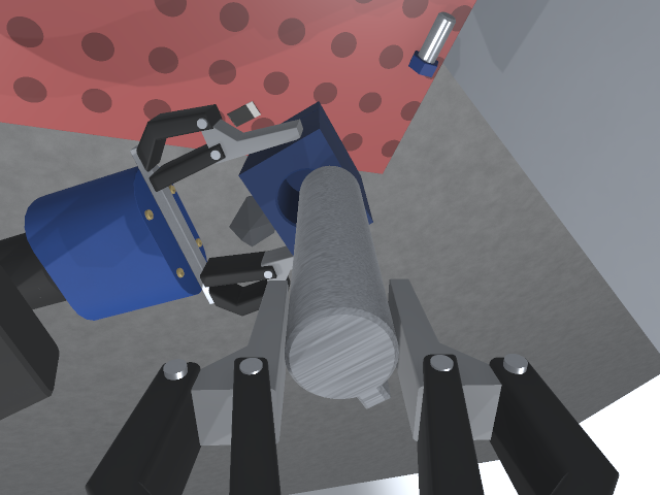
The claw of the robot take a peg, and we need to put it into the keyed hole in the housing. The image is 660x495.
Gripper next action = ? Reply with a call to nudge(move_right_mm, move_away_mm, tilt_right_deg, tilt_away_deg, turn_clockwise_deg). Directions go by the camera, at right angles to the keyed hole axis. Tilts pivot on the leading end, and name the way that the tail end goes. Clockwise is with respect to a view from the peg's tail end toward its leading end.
nudge(-10.5, 3.8, 0, 0, 2)
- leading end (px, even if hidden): [330, 194]
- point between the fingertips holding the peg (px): [338, 302]
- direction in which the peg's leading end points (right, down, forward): [-0.02, -0.44, 0.90]
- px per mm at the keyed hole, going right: 2.1
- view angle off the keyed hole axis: 20°
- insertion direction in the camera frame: [-0.02, -0.44, 0.90]
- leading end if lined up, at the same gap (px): [307, 202]
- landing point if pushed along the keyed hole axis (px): [329, 191]
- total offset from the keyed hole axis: 11 mm
